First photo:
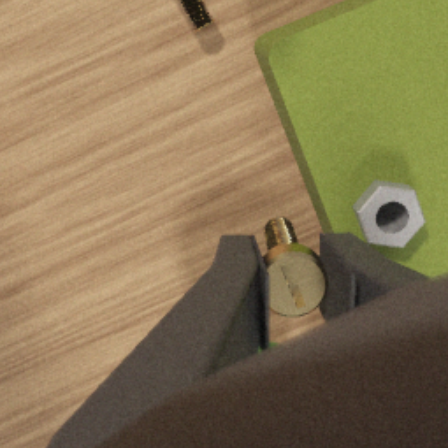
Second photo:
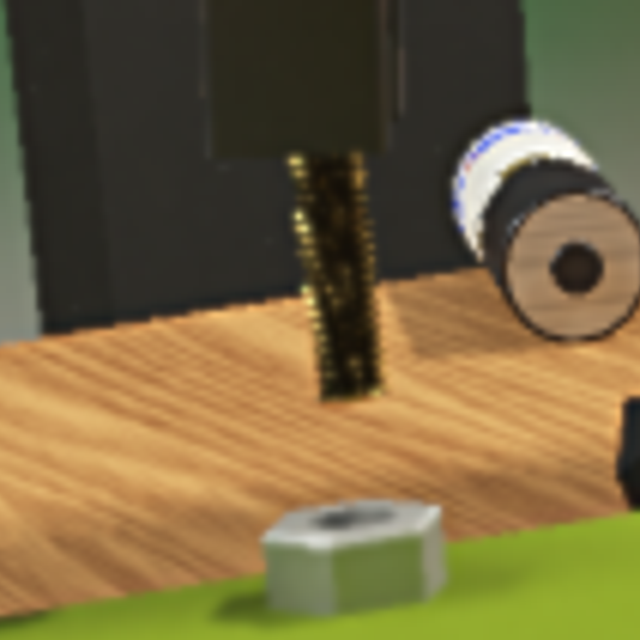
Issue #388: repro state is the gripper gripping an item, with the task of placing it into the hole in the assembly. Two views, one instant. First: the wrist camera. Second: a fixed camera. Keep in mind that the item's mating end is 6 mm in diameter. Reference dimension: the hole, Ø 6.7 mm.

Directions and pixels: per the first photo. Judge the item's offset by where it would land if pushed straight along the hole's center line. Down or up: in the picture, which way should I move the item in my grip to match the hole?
up

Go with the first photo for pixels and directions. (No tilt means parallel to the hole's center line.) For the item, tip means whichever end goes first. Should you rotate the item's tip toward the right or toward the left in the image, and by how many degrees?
Toward the left, 1.5°

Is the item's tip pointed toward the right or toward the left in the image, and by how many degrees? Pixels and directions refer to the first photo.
Toward the right, 1.5°

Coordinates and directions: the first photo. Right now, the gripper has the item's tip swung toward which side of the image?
Right

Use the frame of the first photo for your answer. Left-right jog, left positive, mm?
-23.2 mm

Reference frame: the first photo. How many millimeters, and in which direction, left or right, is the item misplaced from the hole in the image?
23.2 mm, left

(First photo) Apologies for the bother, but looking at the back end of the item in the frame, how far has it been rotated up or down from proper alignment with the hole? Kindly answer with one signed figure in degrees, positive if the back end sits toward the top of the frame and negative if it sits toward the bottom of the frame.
-2.1°
